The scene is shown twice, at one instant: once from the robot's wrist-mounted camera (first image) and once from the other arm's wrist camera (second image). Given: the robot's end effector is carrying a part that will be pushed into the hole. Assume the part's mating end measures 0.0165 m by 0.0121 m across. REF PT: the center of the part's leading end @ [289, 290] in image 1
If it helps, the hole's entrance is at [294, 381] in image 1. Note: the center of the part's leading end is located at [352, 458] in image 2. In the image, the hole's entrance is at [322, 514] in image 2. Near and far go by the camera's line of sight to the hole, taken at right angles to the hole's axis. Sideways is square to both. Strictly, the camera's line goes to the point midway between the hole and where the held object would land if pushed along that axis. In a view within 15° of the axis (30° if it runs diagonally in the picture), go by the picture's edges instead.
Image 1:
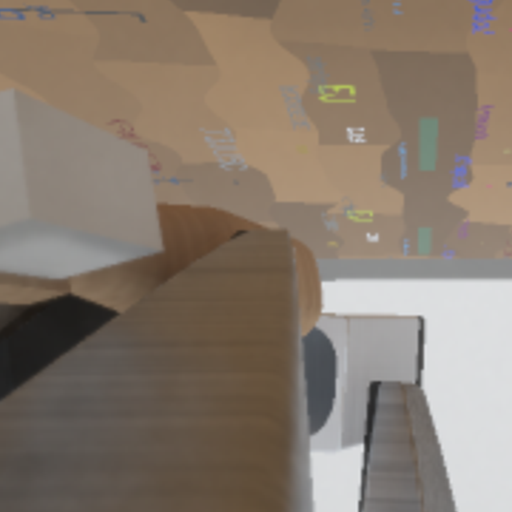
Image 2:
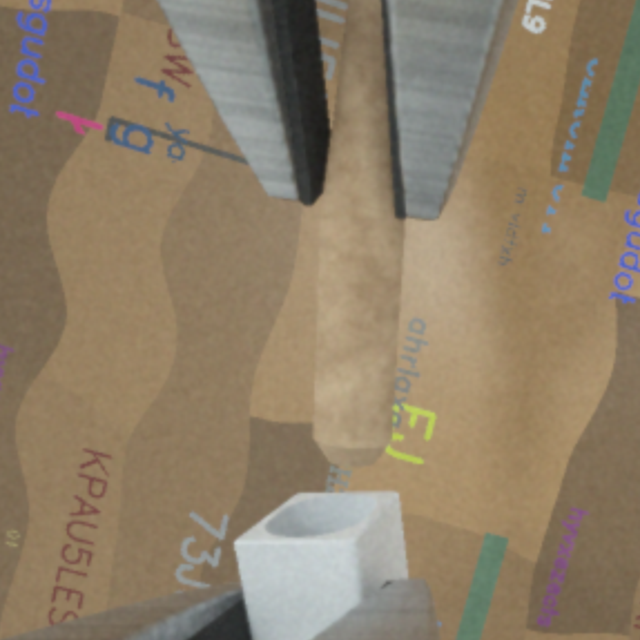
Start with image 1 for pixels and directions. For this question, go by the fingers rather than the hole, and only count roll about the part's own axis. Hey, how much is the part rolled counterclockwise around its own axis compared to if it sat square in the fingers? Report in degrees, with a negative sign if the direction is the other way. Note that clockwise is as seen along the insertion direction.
14
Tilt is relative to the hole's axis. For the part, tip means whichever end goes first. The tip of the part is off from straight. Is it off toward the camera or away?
away
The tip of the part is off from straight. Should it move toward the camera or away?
toward
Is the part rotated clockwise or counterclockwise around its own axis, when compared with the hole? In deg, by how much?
17° counterclockwise
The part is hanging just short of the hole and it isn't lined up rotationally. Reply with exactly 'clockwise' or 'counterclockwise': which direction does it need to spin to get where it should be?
clockwise
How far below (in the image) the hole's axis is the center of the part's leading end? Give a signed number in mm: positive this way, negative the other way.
-14
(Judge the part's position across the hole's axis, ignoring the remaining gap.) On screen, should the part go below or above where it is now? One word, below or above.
below
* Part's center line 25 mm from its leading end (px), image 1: [237, 279]
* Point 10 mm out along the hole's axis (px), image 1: [265, 385]
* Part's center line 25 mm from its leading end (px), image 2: [359, 306]
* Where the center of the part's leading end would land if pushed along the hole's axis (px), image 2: [356, 484]
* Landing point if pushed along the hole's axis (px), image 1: [302, 291]
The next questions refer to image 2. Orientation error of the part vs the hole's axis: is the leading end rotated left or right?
Left
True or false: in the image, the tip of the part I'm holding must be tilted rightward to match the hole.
True
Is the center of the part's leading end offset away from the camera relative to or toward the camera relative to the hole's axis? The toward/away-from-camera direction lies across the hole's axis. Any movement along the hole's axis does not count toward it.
Away
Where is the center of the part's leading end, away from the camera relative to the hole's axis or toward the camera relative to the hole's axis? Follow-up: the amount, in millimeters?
13 mm away
